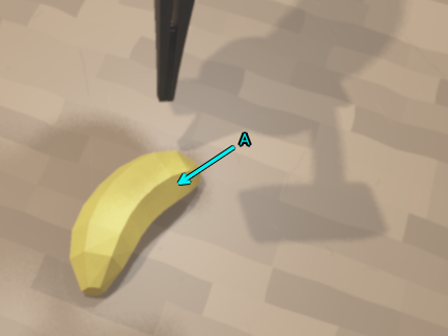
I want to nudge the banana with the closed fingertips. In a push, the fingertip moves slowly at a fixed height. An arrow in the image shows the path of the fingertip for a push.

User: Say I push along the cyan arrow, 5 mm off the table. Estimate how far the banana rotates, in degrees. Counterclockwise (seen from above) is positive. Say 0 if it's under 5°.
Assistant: 0
